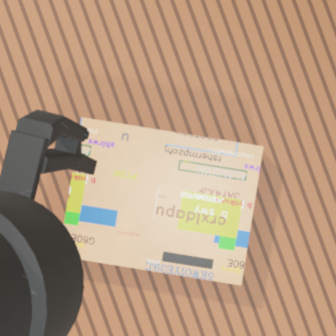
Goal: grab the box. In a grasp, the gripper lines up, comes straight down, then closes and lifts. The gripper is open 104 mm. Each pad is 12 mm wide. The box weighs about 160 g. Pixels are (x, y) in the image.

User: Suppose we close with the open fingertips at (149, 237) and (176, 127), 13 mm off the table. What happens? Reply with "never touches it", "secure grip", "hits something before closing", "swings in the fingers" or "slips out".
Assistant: hits something before closing
